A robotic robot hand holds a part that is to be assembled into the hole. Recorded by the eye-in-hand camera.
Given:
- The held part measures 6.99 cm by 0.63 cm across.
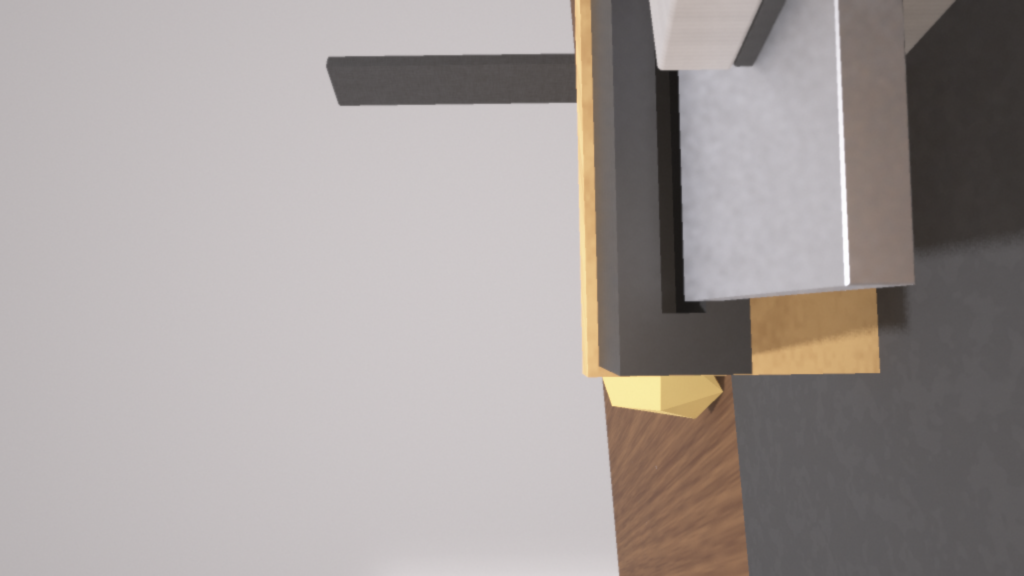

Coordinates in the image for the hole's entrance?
(678, 121)
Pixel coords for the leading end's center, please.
(697, 101)
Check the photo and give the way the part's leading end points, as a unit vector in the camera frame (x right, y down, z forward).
[0.00, 0.05, 1.00]
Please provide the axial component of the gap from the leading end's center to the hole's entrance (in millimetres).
7.4
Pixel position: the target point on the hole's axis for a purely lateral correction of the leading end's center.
(689, 107)
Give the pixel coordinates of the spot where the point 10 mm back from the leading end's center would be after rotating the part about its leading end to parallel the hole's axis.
(715, 80)
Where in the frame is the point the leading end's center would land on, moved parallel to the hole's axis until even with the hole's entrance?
(685, 115)
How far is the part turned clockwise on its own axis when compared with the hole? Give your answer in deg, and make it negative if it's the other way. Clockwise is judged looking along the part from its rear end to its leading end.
0
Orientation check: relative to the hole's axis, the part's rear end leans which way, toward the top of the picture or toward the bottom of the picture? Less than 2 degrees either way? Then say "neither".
neither
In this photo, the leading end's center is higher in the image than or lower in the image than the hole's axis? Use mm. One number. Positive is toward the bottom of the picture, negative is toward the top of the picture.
-1.1
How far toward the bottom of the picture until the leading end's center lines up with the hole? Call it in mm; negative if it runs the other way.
1.1
